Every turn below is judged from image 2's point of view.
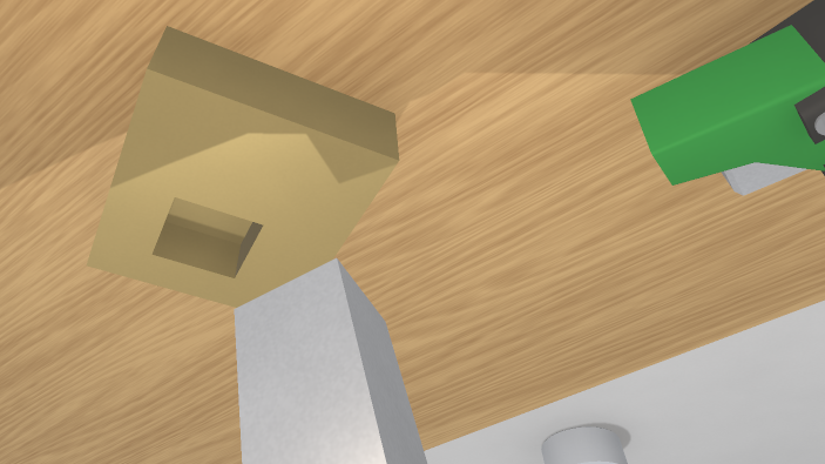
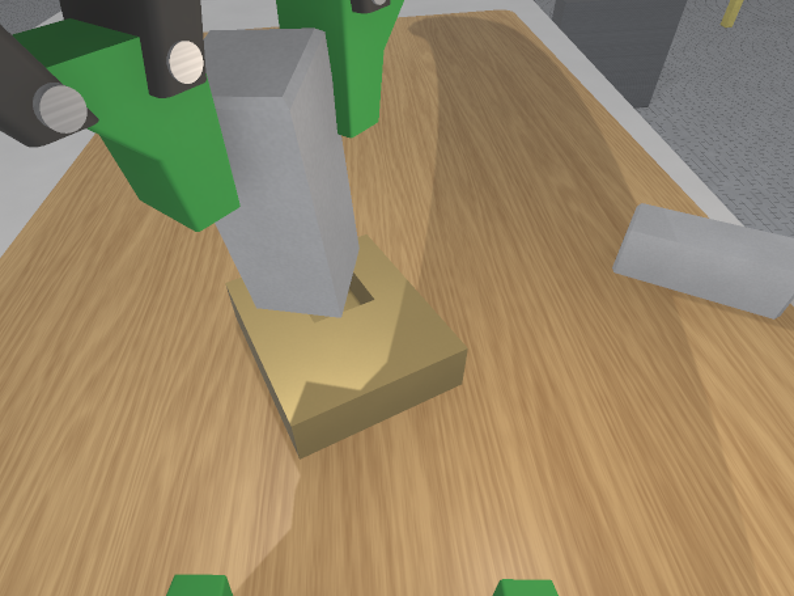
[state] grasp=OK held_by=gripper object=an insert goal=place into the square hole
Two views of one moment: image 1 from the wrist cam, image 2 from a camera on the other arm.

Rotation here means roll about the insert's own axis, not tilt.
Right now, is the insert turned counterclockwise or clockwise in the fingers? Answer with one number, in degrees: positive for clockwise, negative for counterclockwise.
-27
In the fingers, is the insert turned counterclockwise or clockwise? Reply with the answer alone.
Counterclockwise
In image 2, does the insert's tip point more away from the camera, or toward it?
Away
